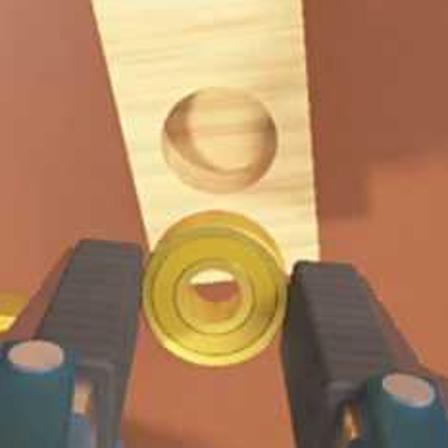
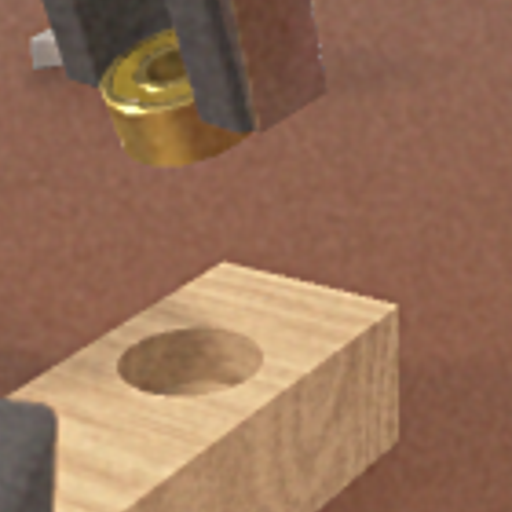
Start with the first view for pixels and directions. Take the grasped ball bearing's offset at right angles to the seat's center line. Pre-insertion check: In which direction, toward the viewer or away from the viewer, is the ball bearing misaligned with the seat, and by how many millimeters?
Away from the viewer, 4 mm

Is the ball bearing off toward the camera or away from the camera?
away from the camera

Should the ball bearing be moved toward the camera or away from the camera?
toward the camera

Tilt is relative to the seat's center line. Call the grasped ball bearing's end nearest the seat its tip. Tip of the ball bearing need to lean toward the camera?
Yes
